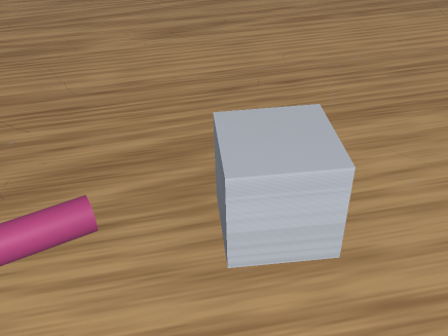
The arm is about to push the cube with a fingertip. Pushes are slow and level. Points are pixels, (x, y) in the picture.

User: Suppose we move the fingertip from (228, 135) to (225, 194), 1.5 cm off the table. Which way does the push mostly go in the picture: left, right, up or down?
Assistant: down

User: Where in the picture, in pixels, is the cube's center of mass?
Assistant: (275, 183)

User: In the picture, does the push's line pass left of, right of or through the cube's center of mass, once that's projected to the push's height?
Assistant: Left of it

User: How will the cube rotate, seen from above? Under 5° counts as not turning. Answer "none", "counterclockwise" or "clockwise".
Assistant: counterclockwise
